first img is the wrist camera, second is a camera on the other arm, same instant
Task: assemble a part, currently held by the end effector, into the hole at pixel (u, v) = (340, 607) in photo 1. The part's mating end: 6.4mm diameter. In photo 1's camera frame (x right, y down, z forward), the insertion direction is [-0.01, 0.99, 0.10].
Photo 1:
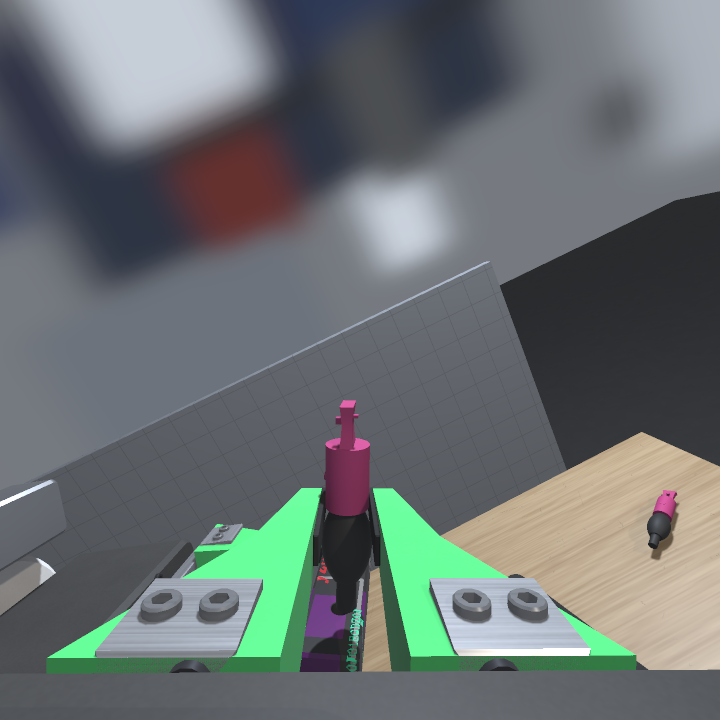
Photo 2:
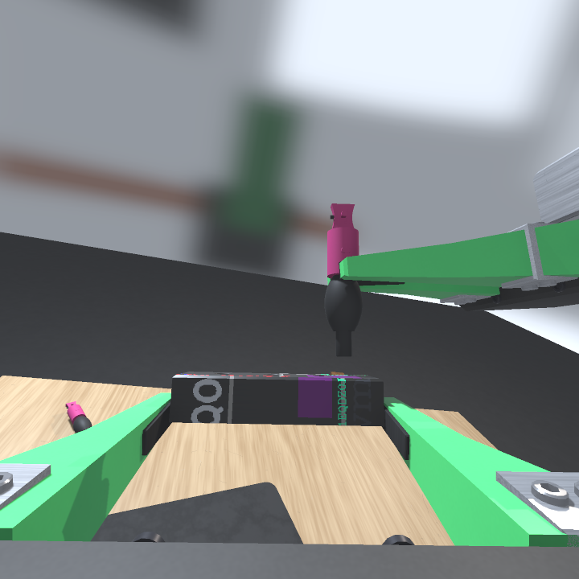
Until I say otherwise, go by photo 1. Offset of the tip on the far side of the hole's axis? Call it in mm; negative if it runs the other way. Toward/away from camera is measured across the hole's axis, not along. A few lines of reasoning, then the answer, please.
Photo 1: tip at (346, 606), hole at (340, 607)
Photo 2: tip at (343, 356), hole at (322, 375)
Let g be the gap along the axis, d the offset away from photo 1's camera, and s the offset to the right in photo 1
s ≈ 1.8 mm
In photo 1 it looks 0.4 mm out along the axis: 0.8 g + 0.6 d = 0.4
In photo 2 it looks 8.7 mm across the axis (right is positive): -0.97 d - 0.23 s = 8.7
Solving: g = 7.5 mm, d = -9.4 mm
Answer: -9.4
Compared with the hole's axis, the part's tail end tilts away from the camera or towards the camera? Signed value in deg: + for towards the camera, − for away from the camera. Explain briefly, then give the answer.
Tip at (346, 606)
50 mm back along its center line: (347, 452)
If it were straight, that would be at (347, 452)
The difference has a component of 0.0 px towards the camera
At about 1.07 px/mm, that's 0.0 / 1.07 = 0.0 mm
Its tail end leans asin(0.0 / 50) = 0° that way
Answer: 0
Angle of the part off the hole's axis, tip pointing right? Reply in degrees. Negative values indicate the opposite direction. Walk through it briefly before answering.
Tip at (346, 606)
50 mm back along its center line: (347, 452)
If it were straight, that would be at (347, 452)
The difference has a component of 0.0 px left
At about 3.3 px/mm, that's 0.0 / 3.3 = 0.0 mm
Its tail end leans asin(0.0 / 50) = 0° that way
Answer: 0
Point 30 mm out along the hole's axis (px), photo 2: (322, 299)
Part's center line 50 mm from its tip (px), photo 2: (342, 238)
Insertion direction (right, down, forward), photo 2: [-0.02, 0.98, -0.18]
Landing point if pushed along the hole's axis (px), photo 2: (344, 375)
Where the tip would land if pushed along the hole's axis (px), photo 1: (346, 628)
